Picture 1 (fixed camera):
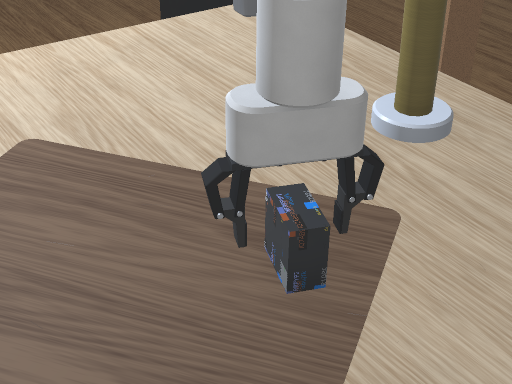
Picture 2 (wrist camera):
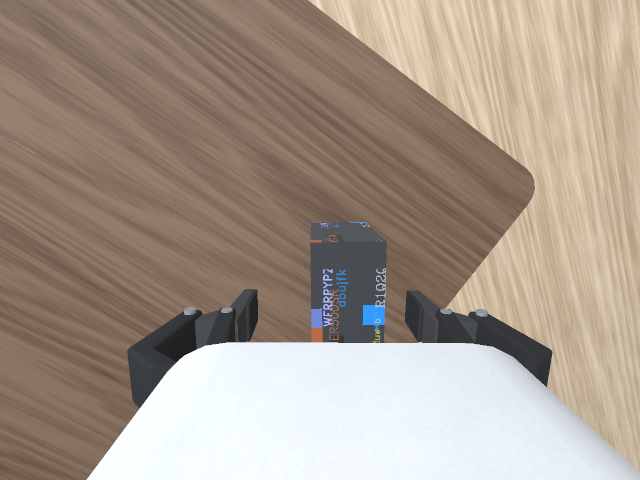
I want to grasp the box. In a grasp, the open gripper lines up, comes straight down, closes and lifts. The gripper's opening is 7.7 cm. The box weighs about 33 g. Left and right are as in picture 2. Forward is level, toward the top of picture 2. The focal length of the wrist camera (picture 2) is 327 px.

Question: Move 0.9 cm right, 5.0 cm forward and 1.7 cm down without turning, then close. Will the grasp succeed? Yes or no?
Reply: No
